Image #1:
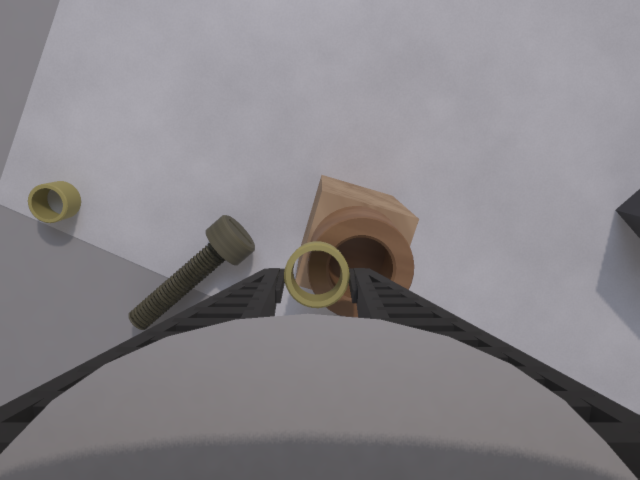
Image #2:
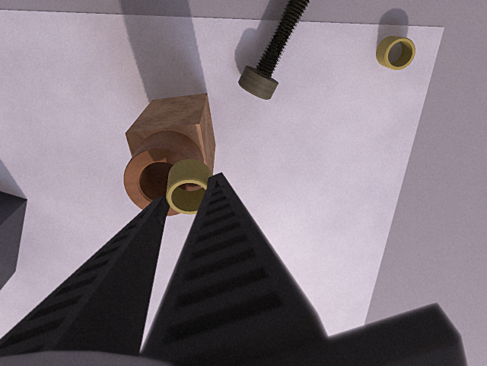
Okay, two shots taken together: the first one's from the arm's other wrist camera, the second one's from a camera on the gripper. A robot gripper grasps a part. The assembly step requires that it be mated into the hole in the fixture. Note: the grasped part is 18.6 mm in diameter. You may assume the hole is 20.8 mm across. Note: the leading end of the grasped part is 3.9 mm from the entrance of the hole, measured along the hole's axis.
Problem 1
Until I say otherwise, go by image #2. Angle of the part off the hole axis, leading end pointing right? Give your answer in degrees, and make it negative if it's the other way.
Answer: -7

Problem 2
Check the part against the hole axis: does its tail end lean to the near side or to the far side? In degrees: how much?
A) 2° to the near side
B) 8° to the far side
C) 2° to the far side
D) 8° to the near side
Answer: B

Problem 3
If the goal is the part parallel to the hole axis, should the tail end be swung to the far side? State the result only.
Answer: no

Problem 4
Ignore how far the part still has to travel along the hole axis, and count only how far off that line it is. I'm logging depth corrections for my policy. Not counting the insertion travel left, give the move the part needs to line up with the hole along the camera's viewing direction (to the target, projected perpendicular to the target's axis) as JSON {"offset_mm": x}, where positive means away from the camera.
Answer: {"offset_mm": 9}

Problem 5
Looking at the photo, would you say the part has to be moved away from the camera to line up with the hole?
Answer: Yes
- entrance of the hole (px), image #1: (361, 269)
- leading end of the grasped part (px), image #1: (317, 271)
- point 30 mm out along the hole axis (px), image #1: (370, 300)
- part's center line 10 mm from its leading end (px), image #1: (316, 274)
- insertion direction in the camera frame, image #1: [0.00, -0.21, 0.98]
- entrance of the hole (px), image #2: (162, 184)
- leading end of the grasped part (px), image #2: (190, 177)
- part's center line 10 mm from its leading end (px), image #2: (190, 191)
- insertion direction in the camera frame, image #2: [-0.04, -0.45, 0.89]
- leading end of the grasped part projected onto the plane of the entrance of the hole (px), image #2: (191, 173)
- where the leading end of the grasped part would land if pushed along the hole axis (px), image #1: (317, 267)
